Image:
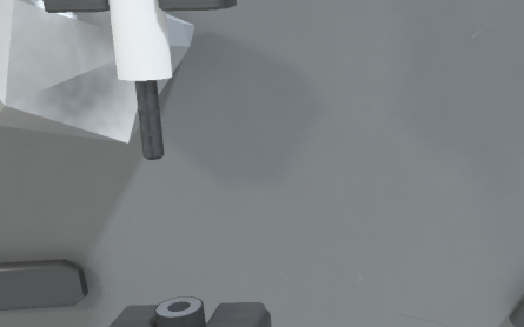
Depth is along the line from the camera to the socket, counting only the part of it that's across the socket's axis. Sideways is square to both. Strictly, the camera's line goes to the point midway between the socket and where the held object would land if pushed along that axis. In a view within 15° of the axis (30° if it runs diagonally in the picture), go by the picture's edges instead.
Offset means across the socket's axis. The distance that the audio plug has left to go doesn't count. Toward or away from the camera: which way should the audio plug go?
Toward the camera
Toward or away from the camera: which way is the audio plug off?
Away from the camera
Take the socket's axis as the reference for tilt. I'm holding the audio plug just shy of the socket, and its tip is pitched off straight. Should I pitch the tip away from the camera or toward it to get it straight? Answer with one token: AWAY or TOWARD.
AWAY
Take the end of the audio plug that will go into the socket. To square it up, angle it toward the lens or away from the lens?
Away from the lens
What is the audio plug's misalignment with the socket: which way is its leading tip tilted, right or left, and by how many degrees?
Left, 2 degrees
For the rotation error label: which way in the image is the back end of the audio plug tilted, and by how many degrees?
Right, 2°
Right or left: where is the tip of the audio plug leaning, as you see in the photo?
left
